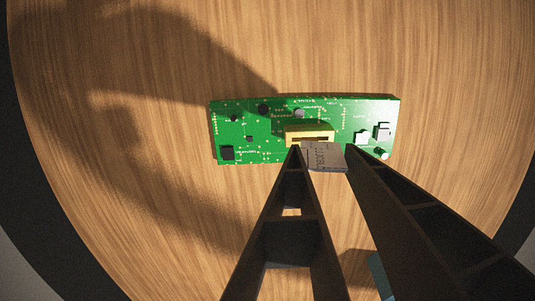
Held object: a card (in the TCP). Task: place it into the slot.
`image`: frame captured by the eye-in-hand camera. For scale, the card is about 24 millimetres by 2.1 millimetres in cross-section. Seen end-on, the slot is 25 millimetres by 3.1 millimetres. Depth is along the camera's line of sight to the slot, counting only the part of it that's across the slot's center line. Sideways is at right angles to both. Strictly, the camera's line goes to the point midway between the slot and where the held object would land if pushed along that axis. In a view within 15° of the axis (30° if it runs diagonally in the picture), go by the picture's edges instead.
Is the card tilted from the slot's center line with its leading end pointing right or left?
right
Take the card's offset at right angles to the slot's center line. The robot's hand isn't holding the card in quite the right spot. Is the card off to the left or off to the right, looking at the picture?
It's off to the right.
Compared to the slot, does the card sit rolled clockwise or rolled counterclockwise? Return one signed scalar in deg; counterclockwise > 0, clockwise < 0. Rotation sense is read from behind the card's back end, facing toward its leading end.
-1
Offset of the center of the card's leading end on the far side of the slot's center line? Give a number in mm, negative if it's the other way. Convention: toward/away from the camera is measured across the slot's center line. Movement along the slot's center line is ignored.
-0.7
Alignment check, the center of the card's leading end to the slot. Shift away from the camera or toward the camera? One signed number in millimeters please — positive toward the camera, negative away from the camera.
-0.7
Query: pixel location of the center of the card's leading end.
(320, 142)
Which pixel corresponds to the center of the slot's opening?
(310, 139)
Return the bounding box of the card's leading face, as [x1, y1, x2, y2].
[300, 140, 339, 145]
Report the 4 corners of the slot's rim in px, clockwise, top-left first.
(291, 137), (328, 136), (328, 140), (291, 141)
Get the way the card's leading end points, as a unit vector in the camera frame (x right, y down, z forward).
[0.14, -0.46, 0.88]
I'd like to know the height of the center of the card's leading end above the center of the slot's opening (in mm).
11.9 mm
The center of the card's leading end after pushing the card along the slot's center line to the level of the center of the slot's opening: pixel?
(316, 135)
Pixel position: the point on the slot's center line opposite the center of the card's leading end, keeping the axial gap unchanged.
(313, 146)
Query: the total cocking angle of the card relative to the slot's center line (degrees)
8 deg
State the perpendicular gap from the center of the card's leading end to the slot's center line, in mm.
4.7 mm
